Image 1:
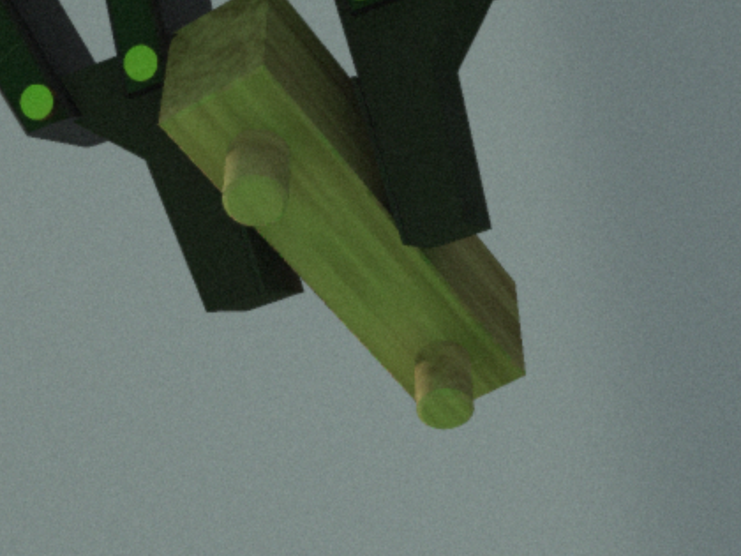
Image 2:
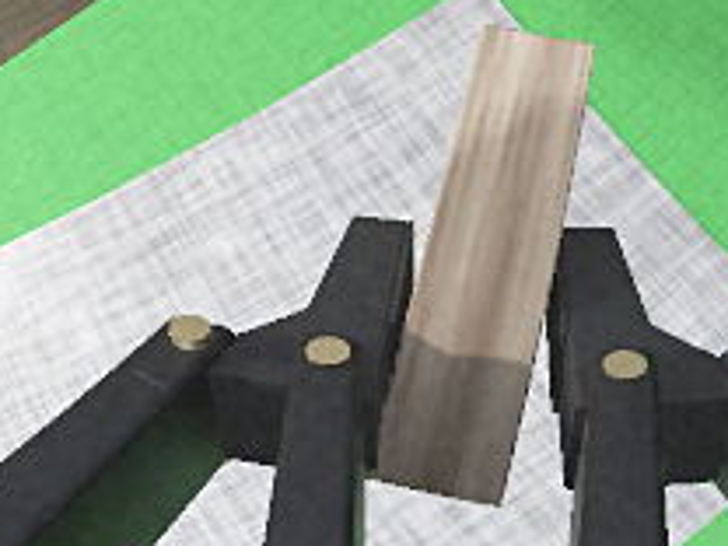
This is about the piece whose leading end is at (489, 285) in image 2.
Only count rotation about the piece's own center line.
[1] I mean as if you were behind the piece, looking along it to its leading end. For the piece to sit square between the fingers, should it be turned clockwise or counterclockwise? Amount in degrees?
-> counterclockwise, 10 degrees
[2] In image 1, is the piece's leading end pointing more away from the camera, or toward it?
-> toward
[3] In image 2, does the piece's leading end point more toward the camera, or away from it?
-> away
